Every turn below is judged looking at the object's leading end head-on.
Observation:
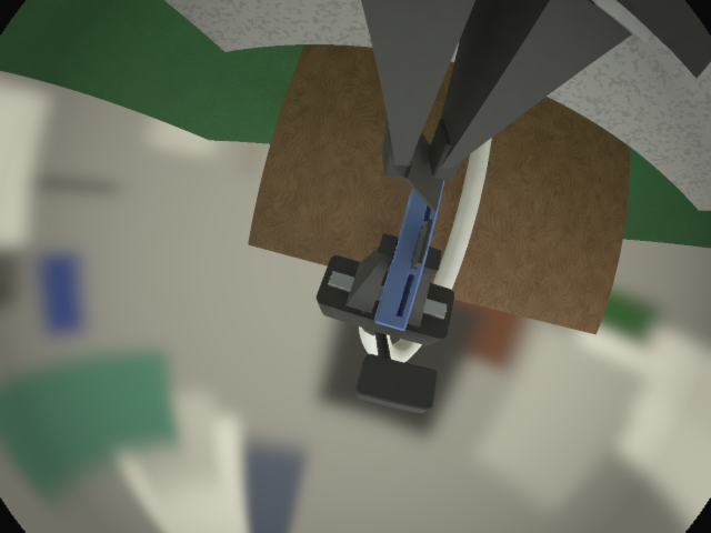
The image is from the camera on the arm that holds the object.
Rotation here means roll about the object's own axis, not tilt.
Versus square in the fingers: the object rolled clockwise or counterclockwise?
counterclockwise
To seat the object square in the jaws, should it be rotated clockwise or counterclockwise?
clockwise
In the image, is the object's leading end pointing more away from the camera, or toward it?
away
